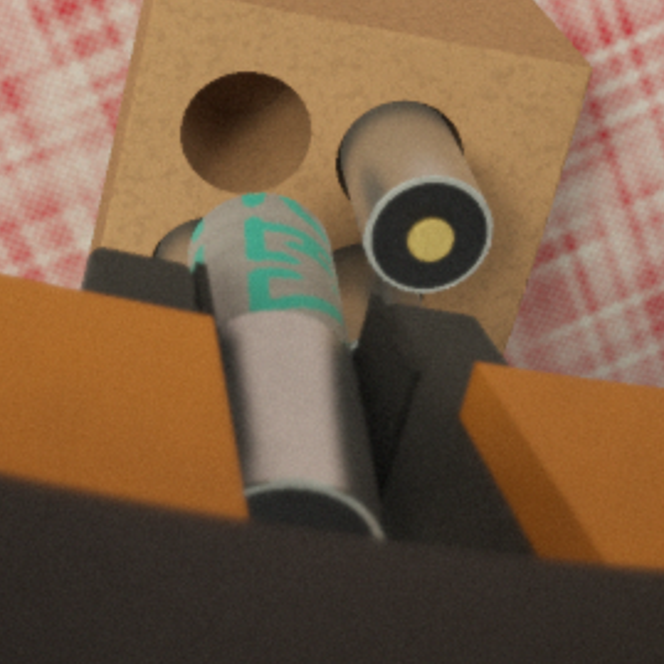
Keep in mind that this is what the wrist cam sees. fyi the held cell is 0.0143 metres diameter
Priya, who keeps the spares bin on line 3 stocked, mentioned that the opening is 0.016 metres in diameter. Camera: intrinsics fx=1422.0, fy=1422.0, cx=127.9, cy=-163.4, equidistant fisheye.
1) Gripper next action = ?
It's lined up and straight, so slide it straight in.
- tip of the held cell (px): (259, 256)
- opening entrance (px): (246, 133)
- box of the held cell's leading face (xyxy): [187, 191, 330, 319]
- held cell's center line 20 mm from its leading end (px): (267, 354)
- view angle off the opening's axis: 21 degrees
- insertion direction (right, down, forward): [0.03, -0.16, 0.99]
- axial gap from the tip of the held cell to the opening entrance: 33 mm
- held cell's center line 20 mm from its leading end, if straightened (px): (271, 356)
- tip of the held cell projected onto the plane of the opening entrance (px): (244, 137)
